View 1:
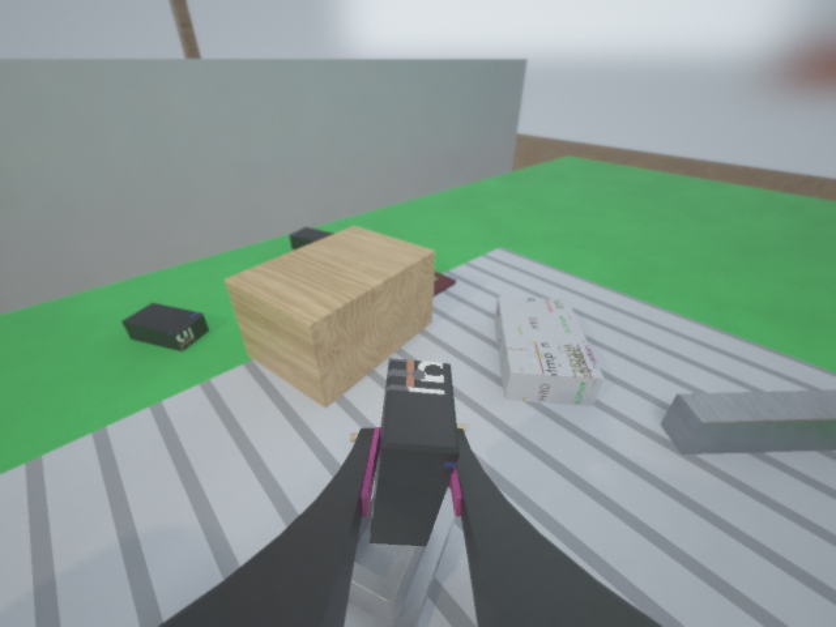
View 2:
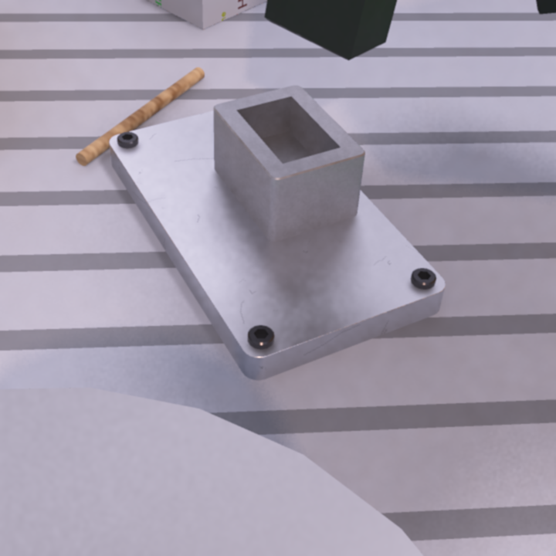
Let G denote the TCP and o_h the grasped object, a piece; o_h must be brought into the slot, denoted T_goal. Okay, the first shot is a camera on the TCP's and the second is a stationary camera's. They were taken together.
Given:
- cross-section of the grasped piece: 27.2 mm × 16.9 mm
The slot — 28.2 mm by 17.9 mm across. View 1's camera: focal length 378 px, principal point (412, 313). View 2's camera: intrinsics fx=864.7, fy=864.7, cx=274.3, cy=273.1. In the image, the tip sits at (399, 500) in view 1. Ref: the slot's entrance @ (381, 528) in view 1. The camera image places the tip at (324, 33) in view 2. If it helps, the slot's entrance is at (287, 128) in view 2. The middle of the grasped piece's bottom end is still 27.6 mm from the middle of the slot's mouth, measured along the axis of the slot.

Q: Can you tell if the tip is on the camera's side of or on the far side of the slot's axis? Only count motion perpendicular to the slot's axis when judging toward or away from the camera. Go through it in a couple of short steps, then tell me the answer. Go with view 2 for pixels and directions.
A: View 2: tip at (324, 33), slot at (287, 128)
View 1: tip at (399, 500), slot at (381, 528)
Let g be the gap along the axis, d the offset away from view 2's camera, and s the offset to the right in view 2
s ≈ 8.1 mm
In view 2 it looks 24.7 mm out along the axis: 0.83 g + 0.56 d - 0.01 s = 24.7
In view 1 it looks 6.4 mm across the axis (right is positive): 0.91 d + 0.42 s = 6.4
Solving: g = 27.6 mm, d = 3.3 mm
Answer: Far side

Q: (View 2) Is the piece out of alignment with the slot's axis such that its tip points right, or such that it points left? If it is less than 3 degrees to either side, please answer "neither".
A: Left

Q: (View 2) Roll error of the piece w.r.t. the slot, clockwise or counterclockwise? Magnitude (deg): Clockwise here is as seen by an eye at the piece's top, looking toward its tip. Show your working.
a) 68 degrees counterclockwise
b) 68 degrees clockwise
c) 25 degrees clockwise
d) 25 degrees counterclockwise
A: Across its tip, its midline runs from (285, 14) to (364, 52)
Matched to the slot, that would run from (300, 11) to (349, 56)
So it's rolled about 25° counterclockwise
Answer: d

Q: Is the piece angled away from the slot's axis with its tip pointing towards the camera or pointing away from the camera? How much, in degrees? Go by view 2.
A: Towards, 4 degrees
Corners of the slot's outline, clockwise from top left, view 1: (378, 487), (418, 504), (384, 578), (340, 554)
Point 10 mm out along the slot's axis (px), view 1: (380, 514)
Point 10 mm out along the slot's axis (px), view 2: (289, 97)
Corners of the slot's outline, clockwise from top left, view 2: (236, 110), (291, 96), (340, 147), (282, 163)
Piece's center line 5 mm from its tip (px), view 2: (328, 14)
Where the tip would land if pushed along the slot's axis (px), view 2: (316, 123)
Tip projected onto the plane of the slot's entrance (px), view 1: (400, 542)
